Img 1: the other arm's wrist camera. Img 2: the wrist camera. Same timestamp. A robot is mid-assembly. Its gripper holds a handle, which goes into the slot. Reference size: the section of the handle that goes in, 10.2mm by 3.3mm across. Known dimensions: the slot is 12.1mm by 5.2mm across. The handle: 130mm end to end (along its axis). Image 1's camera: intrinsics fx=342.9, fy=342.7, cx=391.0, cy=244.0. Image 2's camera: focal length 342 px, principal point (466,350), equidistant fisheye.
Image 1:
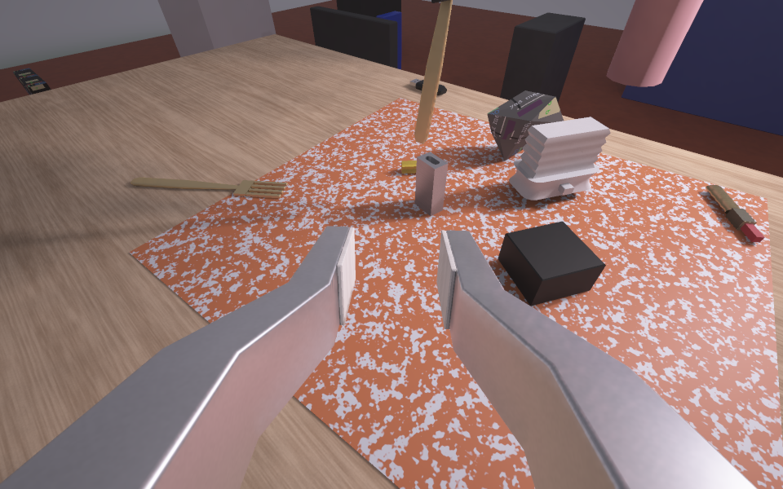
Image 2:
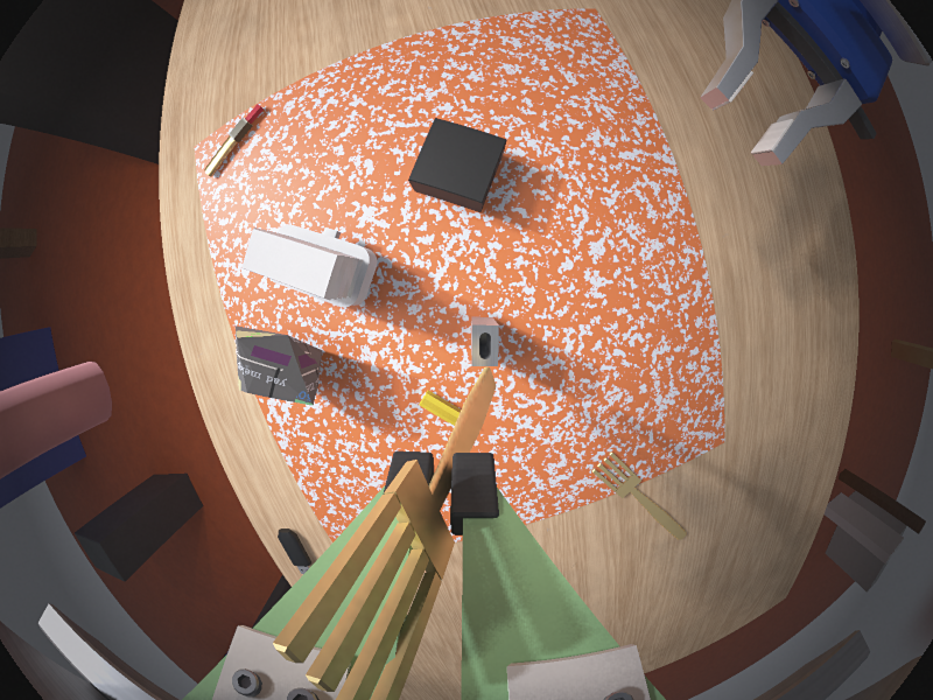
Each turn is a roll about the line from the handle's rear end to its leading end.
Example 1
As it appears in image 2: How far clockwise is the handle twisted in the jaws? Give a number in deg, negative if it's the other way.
-20

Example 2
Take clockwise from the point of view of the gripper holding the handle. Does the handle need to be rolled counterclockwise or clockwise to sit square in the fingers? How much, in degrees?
20° clockwise

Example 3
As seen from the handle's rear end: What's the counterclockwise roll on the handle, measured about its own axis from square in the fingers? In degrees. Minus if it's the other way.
20

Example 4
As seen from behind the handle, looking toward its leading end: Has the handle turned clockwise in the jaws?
No
